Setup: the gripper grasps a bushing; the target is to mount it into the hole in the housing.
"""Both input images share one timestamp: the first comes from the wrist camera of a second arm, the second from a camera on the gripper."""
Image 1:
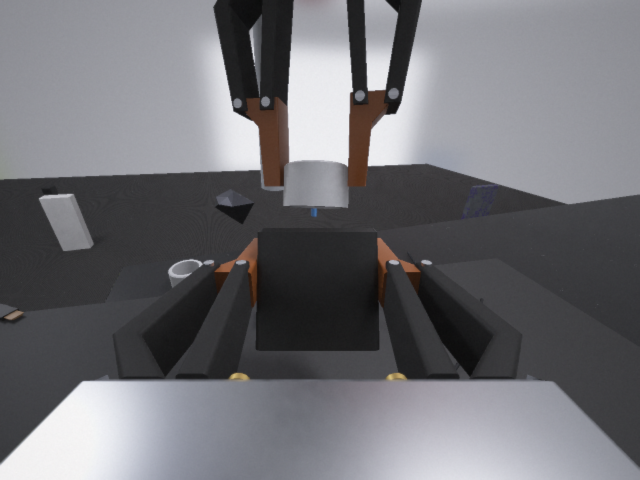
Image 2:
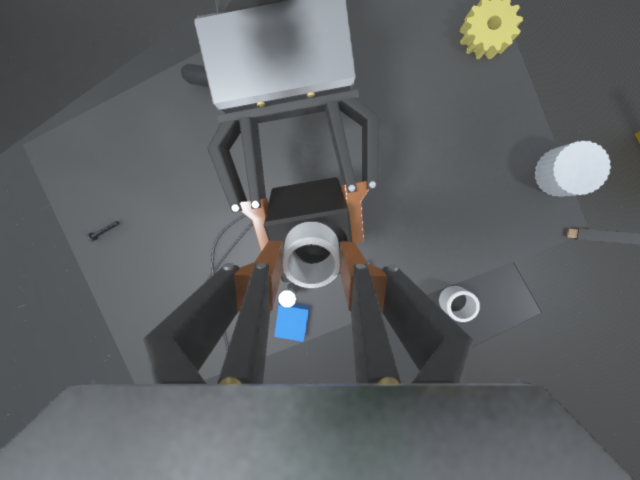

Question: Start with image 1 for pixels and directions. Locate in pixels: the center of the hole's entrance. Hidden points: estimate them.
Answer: (306, 231)

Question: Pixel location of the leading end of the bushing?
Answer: (315, 207)

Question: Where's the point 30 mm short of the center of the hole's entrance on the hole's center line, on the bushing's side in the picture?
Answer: (306, 182)

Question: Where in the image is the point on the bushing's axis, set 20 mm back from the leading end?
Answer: (316, 171)

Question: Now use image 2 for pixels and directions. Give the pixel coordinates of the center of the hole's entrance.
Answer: (320, 244)

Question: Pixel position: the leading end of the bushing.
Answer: (311, 246)

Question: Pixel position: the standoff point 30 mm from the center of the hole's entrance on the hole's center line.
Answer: (324, 272)

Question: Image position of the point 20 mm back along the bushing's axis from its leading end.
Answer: (311, 262)

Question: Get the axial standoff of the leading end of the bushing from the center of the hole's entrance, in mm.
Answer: 13.0 mm

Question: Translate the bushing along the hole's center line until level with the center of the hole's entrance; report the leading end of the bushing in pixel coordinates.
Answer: (310, 235)

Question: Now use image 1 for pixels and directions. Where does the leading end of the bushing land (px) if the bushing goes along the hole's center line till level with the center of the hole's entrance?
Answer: (315, 230)

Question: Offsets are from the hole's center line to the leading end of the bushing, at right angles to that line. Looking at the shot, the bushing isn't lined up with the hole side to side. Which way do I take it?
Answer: Left

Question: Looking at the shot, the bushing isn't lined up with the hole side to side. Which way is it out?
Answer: Right

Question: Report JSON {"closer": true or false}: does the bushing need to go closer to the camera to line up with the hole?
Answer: {"closer": false}

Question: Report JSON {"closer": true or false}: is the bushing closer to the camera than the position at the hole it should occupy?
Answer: {"closer": true}

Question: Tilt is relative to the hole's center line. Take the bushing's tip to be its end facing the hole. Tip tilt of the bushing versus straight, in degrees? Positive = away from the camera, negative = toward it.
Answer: +8°

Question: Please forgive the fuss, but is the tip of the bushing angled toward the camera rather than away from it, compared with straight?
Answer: No

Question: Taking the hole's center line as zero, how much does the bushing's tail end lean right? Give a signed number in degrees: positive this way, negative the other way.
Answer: 1
